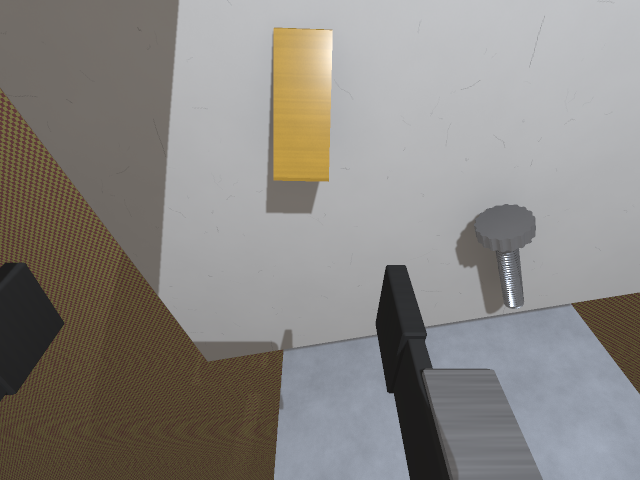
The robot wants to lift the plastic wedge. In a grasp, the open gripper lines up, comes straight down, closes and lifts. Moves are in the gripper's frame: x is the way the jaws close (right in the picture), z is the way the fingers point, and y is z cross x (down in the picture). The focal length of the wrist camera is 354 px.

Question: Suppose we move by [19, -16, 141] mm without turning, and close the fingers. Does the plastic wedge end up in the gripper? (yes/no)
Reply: yes
